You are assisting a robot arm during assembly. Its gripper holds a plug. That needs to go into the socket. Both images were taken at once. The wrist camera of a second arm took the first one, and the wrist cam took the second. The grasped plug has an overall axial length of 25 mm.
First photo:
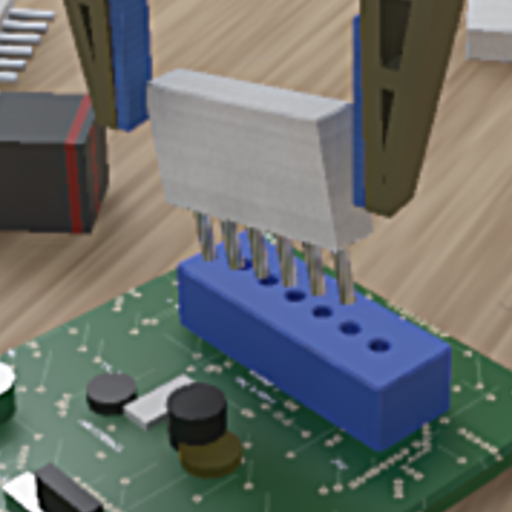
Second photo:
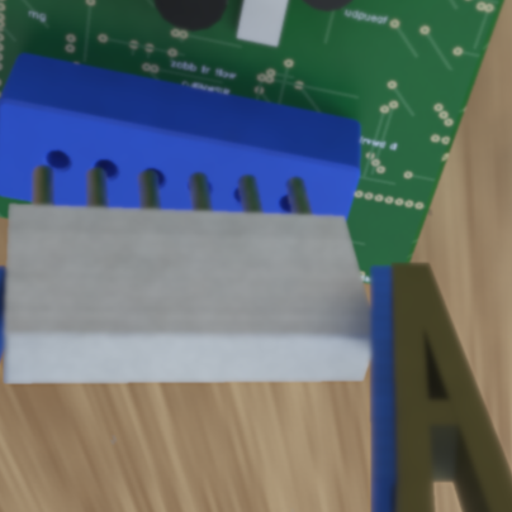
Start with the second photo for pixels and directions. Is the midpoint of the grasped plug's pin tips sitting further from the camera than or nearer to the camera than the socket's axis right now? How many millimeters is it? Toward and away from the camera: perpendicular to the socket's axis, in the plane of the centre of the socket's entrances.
6 mm nearer
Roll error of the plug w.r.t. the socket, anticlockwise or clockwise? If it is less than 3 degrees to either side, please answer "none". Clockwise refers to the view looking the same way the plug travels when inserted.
none
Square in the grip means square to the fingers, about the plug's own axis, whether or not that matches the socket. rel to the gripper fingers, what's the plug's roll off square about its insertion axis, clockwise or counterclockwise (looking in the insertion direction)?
clockwise
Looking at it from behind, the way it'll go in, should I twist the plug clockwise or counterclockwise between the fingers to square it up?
counterclockwise
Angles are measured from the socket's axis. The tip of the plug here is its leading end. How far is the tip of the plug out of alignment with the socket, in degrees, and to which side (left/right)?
11.6 degrees, left
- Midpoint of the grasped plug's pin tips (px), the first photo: (276,279)
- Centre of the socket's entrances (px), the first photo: (308,303)
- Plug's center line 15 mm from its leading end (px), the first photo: (256,168)
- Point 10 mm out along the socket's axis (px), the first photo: (307,236)
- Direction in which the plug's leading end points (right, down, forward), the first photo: [0.16, 0.93, 0.32]
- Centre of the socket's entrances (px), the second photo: (175,183)
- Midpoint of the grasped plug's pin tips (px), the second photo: (173,178)
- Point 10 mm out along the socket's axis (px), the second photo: (163,243)
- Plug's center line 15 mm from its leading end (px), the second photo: (185,280)
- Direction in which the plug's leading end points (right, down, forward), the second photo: [-0.20, -0.67, 0.72]
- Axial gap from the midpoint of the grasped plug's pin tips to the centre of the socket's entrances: 6 mm
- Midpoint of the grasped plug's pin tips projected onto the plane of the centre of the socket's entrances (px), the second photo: (180,142)
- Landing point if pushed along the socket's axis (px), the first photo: (277,321)
